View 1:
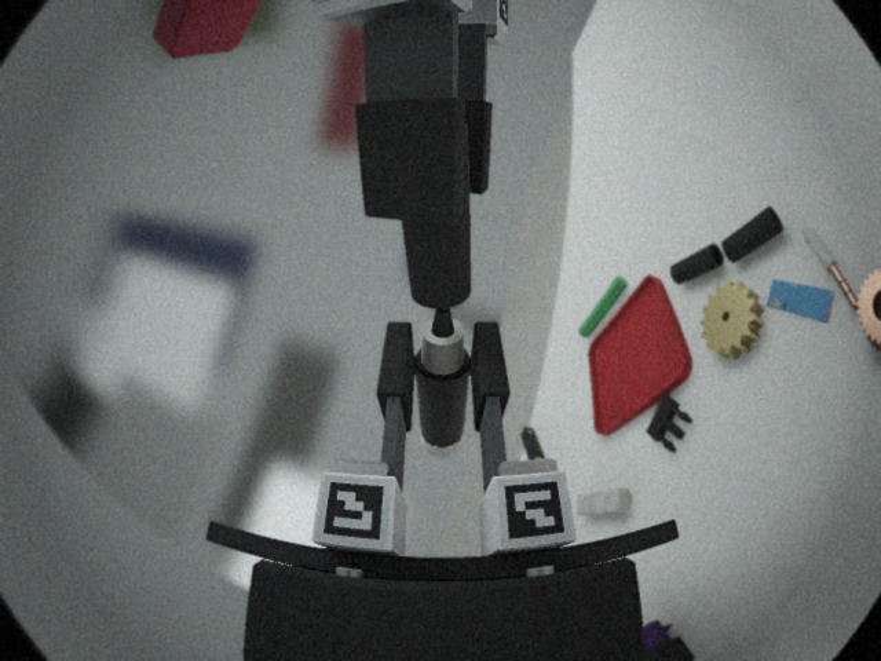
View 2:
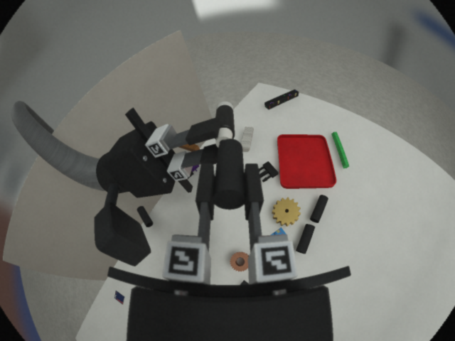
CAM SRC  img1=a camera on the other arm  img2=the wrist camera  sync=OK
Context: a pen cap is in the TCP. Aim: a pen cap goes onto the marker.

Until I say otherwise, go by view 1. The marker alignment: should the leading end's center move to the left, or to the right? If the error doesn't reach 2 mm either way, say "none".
none
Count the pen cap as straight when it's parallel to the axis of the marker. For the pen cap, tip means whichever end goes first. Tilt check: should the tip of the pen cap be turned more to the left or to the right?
left
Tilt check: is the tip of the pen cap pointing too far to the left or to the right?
right
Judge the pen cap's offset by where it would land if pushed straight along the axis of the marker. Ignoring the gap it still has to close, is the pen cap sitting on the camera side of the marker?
No
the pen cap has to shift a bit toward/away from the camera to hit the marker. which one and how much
toward, 6 mm
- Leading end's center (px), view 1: [441, 291]
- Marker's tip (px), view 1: [443, 308]
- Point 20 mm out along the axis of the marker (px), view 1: [443, 251]
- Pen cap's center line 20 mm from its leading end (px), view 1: [437, 234]
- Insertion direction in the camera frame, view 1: [0.00, 0.76, 0.65]
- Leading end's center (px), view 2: [230, 148]
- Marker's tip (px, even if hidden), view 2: [223, 149]
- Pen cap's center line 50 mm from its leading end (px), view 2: [229, 198]
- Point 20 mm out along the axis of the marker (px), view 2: [223, 166]
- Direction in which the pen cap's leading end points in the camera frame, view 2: [0.03, -0.68, 0.73]
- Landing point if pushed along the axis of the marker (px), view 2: [230, 146]
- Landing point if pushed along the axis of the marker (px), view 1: [441, 297]
